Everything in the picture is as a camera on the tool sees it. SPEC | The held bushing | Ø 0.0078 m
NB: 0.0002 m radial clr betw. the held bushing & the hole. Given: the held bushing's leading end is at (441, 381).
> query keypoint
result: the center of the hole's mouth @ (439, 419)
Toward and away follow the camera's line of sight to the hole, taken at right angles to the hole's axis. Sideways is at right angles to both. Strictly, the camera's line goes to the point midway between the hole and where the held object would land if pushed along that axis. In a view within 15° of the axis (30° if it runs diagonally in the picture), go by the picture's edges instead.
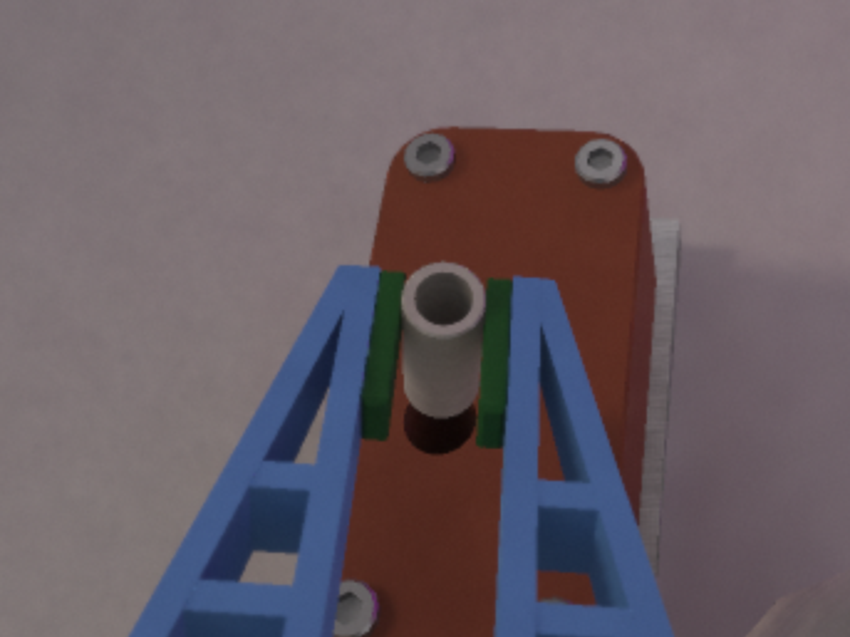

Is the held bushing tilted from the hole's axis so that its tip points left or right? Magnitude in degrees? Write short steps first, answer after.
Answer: Tip at (441, 381)
10 mm back along its center line: (442, 340)
If it were straight, that would be at (424, 339)
The difference has a component of 16.5 px right
At about 10.31 px/mm, that's 16.5 / 10.31 = 1.6 mm
Its rear end leans asin(1.6 / 10) = 9° that way, so its tip points left
Answer: 9° left

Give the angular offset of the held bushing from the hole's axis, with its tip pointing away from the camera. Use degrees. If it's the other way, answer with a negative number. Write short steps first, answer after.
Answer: Tip at (441, 381)
10 mm back along its center line: (442, 340)
If it were straight, that would be at (424, 339)
The difference has a component of 7.2 px towards the camera
At about 9.2 px/mm, that's 7.2 / 9.2 = 0.8 mm
Its rear end leans asin(0.8 / 10) = 5° that way, so its tip points away from the camera
Answer: 5

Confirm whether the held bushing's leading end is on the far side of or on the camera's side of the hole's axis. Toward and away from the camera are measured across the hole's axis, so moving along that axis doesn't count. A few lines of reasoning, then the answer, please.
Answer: Tip at (441, 381), hole at (439, 419)
Gap along the axis ≈ 14.5 mm
Pushed straight in, it lands at (463, 435)
Its miss has a component of 24.6 px towards the camera
Scale that way ≈ 8.39 px/mm
Offset = 24.6 / 8.39 = 2.9 mm
Answer: Camera's side
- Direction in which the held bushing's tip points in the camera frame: [-0.05, 0.58, 0.81]
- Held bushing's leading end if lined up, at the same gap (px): (416, 364)
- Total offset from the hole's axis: 3.4 mm
